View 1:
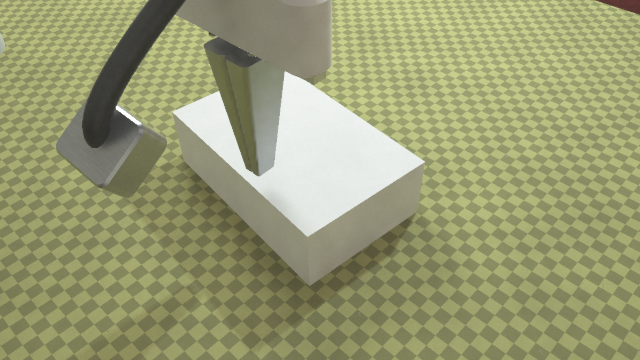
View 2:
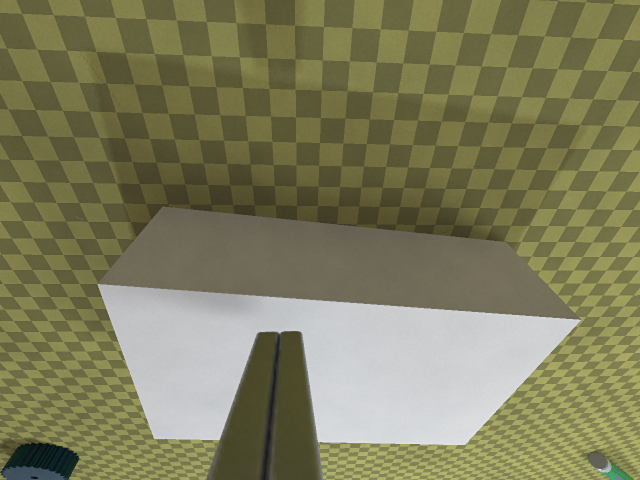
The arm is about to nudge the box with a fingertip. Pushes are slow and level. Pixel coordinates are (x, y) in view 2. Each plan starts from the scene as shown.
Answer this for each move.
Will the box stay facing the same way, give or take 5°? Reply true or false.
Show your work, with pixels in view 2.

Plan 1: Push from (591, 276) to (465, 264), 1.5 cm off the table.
Center of mass: (331, 339)
Looking along the push, its line passes 5.1 cm right of the center of mass.
Pushing on the right turns it counterclockwise.
Answer: false

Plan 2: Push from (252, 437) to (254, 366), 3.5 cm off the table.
Center of mass: (331, 339)
Looking along the push, its line passes 4.0 cm left of the center of mass.
Pushing on the left turns it clockwise.
Answer: false

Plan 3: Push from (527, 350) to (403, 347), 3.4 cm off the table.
Center of mass: (331, 339)
Looking along the push, its line passes 0.3 cm right of the center of mass.
That leaves almost no lever to turn it.
Answer: true
